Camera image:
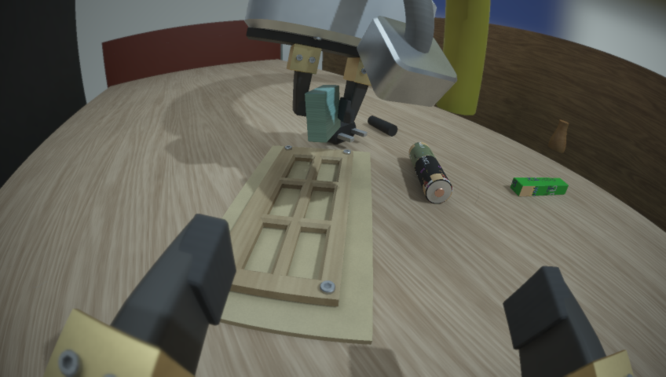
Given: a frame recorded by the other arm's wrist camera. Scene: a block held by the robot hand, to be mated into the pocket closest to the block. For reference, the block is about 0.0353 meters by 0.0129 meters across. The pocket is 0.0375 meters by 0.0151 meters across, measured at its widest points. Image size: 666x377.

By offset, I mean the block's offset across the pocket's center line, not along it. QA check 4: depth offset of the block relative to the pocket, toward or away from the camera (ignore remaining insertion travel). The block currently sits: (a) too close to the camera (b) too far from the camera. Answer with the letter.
a
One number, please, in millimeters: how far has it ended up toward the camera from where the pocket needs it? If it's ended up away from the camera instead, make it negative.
+5.5 mm
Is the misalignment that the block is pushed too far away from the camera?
No
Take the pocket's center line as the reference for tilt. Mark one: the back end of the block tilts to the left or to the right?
left
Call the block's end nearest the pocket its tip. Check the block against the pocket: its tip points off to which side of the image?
Right
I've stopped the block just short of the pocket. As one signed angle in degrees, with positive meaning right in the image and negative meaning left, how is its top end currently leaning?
-4°
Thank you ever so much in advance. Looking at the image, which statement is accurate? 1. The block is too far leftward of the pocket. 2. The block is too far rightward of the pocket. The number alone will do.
1
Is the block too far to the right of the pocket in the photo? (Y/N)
N
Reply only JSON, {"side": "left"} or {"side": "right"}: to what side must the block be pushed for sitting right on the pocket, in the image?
{"side": "right"}
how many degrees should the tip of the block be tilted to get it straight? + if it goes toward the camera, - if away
-3°
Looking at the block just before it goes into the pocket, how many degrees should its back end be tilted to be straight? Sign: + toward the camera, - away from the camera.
+3°
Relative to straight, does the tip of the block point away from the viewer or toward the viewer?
toward
